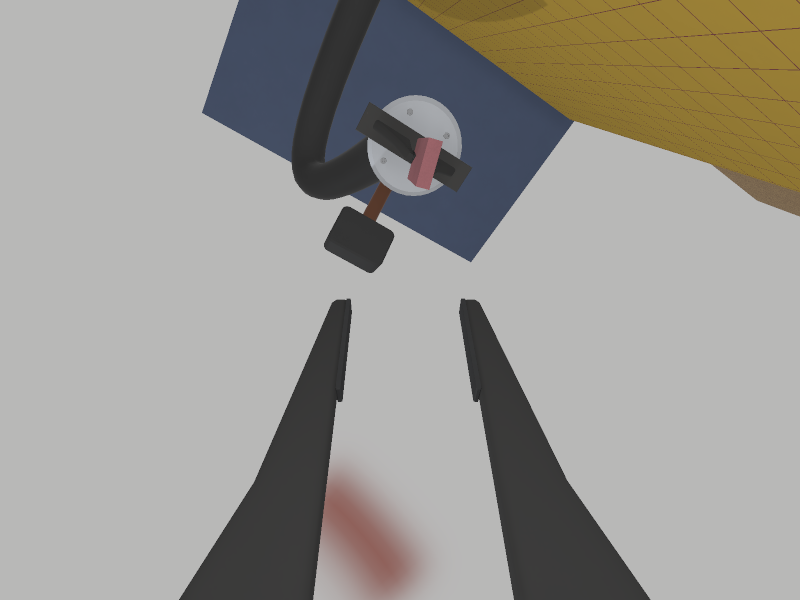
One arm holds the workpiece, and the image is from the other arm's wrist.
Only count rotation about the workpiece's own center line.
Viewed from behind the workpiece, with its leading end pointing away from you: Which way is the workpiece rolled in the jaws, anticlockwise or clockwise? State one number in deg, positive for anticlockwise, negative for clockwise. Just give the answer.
-15
